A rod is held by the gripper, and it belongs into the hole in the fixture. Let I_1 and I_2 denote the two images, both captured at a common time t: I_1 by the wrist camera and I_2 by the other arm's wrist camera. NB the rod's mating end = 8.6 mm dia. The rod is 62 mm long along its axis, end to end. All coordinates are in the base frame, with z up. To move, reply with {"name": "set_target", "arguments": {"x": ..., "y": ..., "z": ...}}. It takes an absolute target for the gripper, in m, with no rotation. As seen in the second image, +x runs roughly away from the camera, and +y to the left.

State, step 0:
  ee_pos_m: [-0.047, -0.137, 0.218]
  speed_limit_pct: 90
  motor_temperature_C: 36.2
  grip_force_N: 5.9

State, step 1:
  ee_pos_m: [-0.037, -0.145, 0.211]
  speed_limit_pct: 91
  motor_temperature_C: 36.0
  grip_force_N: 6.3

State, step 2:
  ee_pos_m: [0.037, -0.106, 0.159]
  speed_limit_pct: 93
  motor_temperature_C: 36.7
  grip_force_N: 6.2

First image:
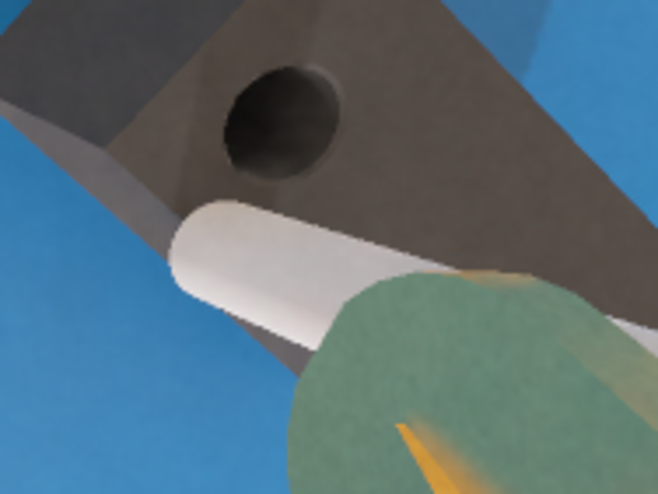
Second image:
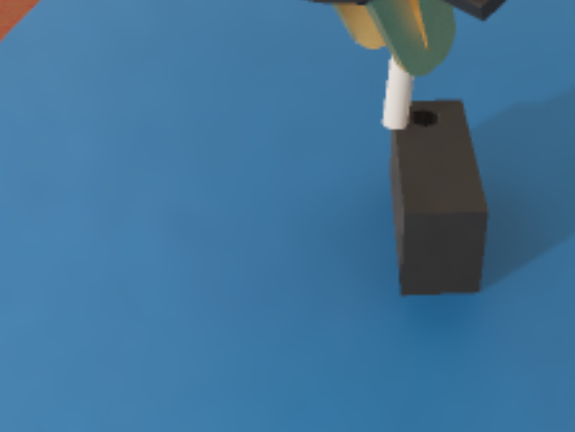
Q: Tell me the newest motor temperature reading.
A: 36.7 C

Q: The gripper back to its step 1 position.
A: {"name": "set_target", "arguments": {"x": -0.037, "y": -0.145, "z": 0.211}}

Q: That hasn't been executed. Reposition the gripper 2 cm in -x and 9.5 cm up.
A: {"name": "set_target", "arguments": {"x": 0.017, "y": -0.106, "z": 0.254}}
